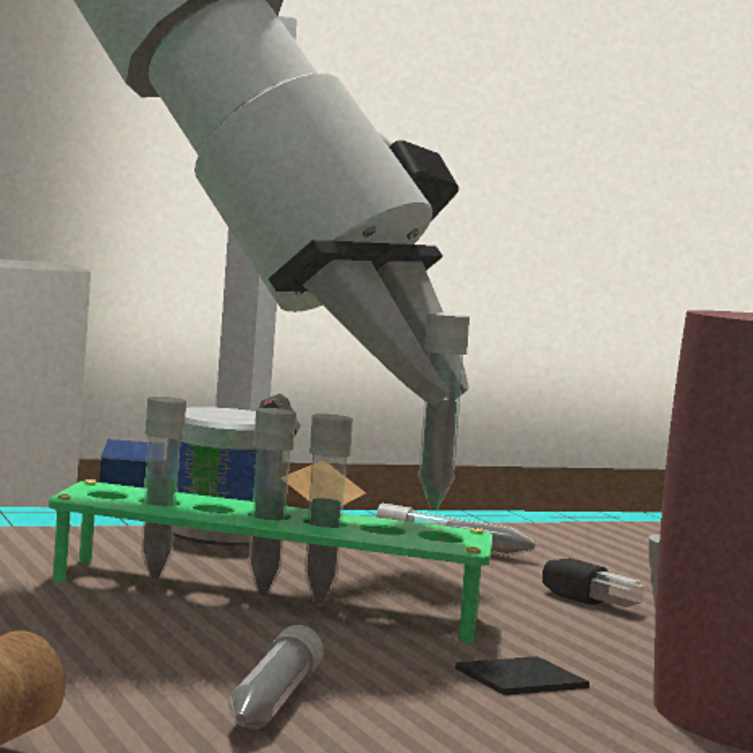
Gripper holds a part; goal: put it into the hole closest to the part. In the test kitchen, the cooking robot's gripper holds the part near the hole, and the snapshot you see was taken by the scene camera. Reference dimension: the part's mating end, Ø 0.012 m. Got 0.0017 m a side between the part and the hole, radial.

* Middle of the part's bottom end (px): [433, 508]
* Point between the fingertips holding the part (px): [450, 398]
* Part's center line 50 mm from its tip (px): [444, 364]
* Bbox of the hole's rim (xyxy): [418, 531, 463, 542]
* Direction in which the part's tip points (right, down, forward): [-0.07, 1.00, 0.04]
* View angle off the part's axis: 79°
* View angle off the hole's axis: 78°
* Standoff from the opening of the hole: 10 mm
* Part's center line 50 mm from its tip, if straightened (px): [444, 364]
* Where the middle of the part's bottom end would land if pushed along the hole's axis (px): [431, 536]
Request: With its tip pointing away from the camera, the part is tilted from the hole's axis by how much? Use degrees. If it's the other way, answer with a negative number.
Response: 0
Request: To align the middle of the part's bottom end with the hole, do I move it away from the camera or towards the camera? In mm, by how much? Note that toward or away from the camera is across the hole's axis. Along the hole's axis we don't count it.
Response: Can't tell exactly from this view: probably between 8 mm towards and 3 mm away. I'd look again from closer, or from another side.
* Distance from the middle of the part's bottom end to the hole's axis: 3 mm
